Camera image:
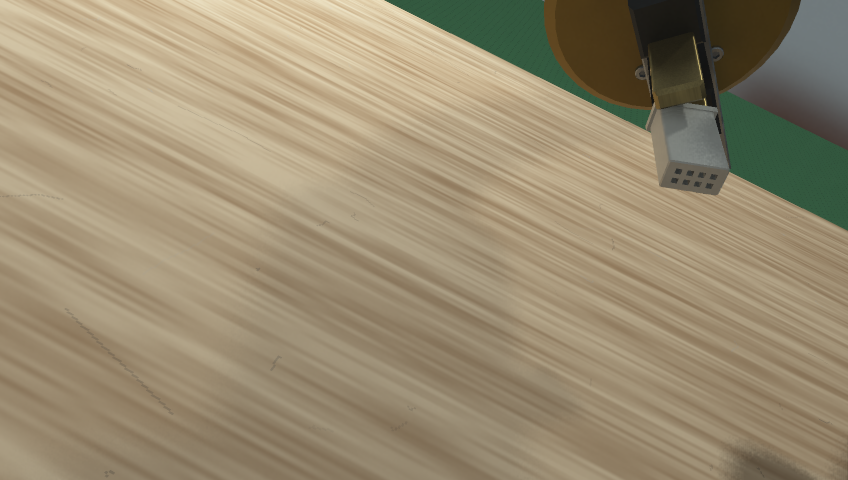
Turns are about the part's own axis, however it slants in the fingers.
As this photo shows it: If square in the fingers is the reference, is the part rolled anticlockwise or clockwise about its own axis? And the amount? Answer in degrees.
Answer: 28.2° clockwise

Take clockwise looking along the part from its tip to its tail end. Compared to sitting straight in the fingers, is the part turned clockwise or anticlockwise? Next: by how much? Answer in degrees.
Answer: 28.2° clockwise

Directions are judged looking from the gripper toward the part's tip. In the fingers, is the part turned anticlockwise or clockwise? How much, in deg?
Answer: 28.2° anticlockwise

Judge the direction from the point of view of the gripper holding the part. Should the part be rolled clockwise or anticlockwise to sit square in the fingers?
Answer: clockwise
